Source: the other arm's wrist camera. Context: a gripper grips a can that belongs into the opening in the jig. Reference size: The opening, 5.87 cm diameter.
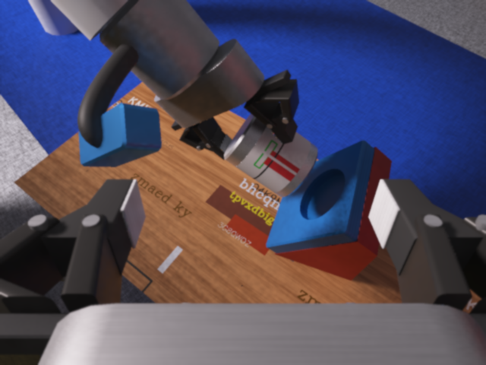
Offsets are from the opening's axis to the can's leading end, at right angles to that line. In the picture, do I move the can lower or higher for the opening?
Move it lower in the picture.
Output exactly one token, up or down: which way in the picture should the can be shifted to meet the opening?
down
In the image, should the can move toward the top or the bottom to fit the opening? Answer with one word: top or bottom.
bottom
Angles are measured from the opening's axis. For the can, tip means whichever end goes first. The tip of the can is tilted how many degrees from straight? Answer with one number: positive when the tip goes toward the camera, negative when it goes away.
+9°
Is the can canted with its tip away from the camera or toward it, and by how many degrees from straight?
Tip toward the camera, 9°
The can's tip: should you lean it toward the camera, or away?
away
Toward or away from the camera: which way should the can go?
Away from the camera
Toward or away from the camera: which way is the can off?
Toward the camera
